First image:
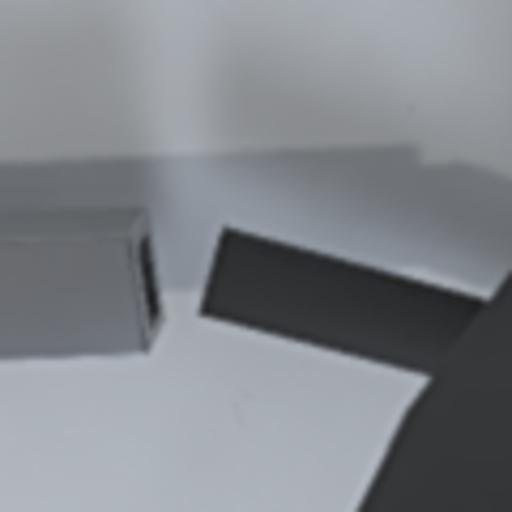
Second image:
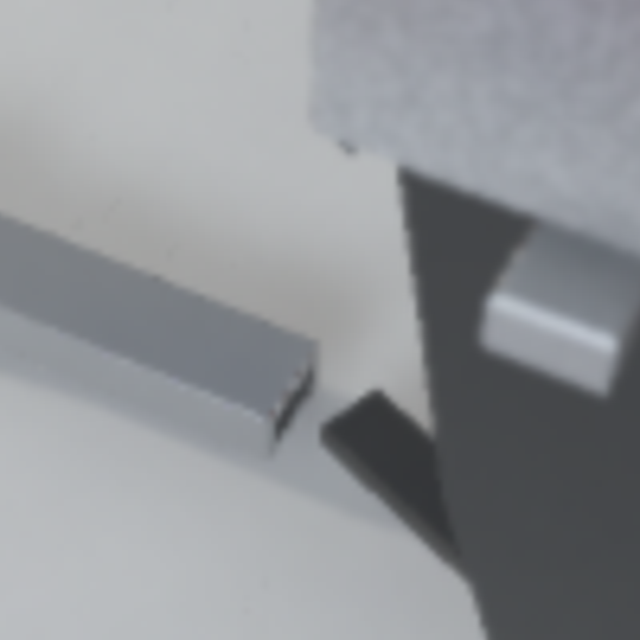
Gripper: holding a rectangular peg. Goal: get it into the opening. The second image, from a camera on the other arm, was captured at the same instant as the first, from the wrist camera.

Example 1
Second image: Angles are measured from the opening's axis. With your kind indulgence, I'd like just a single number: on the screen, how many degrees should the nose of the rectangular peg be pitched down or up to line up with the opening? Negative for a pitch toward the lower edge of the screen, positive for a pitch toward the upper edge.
-19°

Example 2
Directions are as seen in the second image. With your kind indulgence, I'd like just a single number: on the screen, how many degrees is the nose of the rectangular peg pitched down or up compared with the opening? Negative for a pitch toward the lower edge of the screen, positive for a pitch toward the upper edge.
+19°

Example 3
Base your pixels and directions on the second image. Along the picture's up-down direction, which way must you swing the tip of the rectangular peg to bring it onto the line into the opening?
Downward

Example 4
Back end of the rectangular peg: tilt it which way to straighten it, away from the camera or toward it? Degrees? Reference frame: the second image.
Away from the camera, 10°

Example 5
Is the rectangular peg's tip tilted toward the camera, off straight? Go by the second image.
No.
